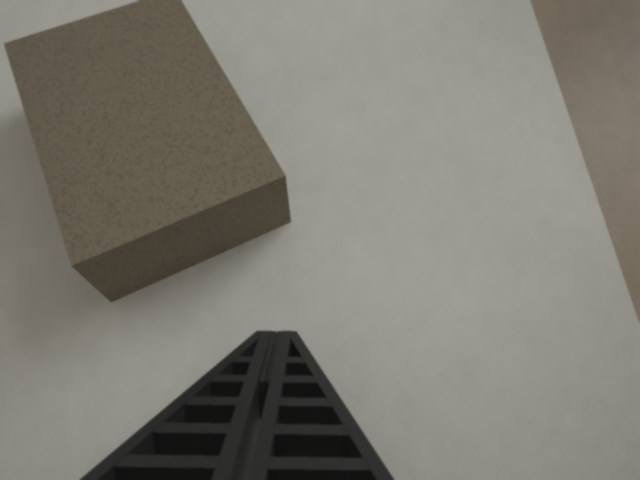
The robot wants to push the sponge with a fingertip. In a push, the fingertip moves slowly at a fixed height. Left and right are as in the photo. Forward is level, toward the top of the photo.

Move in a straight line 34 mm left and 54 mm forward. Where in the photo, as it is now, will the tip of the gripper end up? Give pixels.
(188, 199)

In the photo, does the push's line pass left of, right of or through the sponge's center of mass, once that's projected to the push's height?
Through it

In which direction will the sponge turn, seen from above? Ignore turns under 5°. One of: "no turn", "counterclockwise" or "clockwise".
no turn

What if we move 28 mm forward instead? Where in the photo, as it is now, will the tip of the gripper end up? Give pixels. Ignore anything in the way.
(280, 264)

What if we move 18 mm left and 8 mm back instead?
(217, 374)
